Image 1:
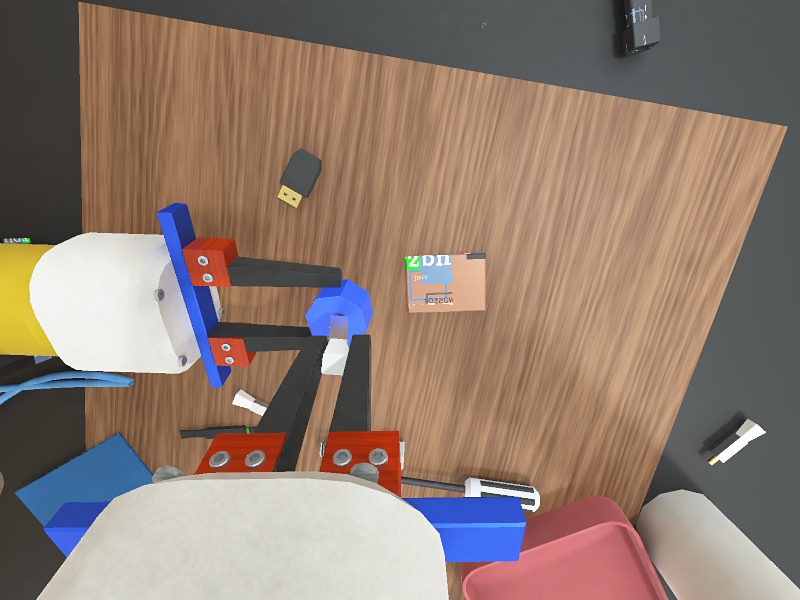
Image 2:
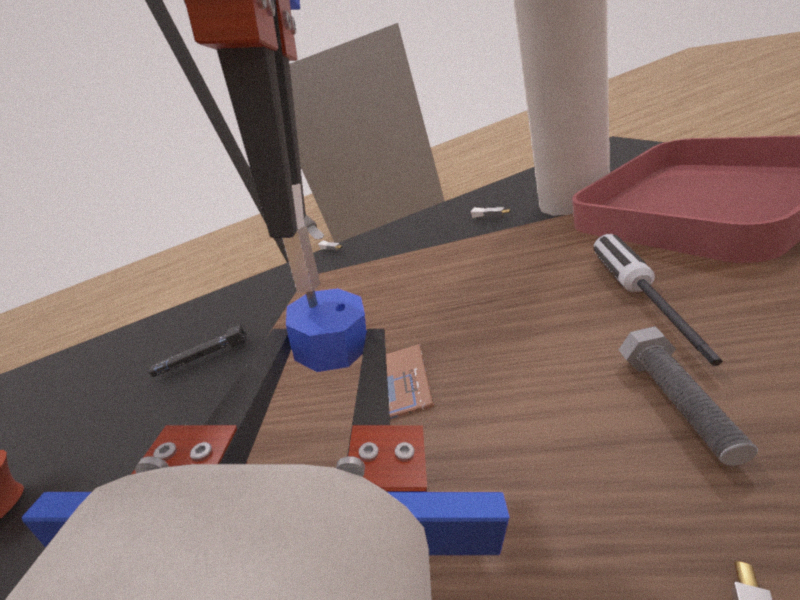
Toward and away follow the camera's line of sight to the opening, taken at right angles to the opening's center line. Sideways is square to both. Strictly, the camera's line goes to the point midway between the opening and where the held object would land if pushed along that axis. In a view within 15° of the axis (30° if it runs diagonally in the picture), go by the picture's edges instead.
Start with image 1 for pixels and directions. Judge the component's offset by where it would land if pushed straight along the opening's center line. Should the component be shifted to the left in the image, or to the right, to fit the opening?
It should be shifted to the right.
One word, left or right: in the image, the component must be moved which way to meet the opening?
right
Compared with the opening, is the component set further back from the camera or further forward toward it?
Further forward
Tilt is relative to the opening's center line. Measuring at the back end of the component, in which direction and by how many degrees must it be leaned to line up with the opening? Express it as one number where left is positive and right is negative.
+8.9°
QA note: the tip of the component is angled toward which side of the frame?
Left
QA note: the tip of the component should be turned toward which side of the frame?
Right
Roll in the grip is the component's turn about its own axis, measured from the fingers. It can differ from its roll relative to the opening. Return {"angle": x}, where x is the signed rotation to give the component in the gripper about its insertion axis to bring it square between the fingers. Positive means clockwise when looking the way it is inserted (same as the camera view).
{"angle": -11.6}
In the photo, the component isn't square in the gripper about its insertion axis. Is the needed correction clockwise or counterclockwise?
Counterclockwise
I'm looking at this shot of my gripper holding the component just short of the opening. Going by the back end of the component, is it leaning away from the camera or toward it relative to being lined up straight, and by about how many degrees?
Toward the camera, 12.7°
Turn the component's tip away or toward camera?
toward
